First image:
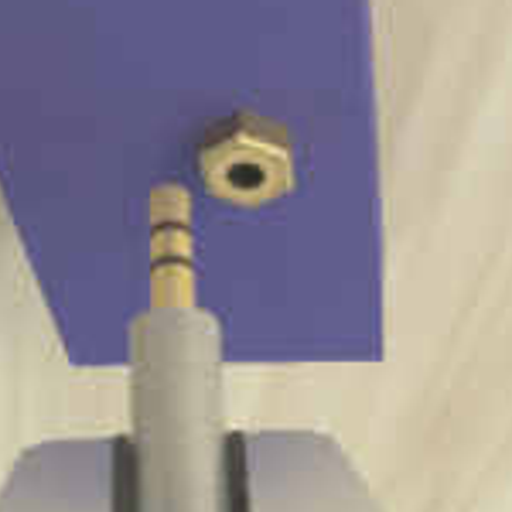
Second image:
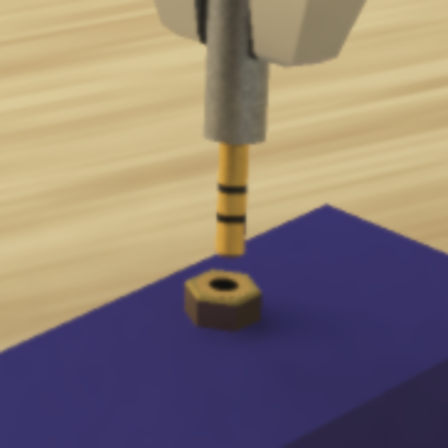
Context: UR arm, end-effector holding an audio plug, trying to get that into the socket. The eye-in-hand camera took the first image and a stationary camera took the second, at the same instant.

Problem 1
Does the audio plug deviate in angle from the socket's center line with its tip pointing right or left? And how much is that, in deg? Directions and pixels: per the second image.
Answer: 0°
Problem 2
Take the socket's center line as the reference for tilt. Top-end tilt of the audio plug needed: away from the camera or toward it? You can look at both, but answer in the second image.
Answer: The top end needs tilting 11° toward the camera.
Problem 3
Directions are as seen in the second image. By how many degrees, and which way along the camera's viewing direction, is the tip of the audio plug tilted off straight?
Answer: 11° toward the camera
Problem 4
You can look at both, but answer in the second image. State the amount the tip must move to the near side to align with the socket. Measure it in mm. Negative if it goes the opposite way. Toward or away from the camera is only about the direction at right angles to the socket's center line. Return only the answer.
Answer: -8
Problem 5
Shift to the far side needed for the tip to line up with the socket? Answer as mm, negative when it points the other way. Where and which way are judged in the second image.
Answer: +8
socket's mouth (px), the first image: (245, 175)
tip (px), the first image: (168, 193)
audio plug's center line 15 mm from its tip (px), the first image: (174, 340)
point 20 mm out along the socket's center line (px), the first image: (228, 342)
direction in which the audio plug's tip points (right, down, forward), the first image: [-0.05, -0.84, 0.54]
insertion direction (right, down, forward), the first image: [0.09, -0.77, 0.63]
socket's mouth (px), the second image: (223, 285)
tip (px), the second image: (229, 255)
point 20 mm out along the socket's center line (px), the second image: (230, 130)
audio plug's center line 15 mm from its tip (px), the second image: (235, 128)
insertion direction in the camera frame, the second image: [-0.09, 0.78, 0.61]
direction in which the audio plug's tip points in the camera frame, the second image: [-0.07, 0.88, 0.46]
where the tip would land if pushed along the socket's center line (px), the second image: (227, 314)
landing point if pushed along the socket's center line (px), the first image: (178, 133)
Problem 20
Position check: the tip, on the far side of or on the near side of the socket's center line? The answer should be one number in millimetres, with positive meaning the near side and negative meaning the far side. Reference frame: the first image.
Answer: +4
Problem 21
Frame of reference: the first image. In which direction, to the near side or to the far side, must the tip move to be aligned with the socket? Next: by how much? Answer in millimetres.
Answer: far side, 4 mm
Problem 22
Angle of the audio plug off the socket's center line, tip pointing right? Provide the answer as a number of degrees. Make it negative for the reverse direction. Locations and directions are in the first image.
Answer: -9
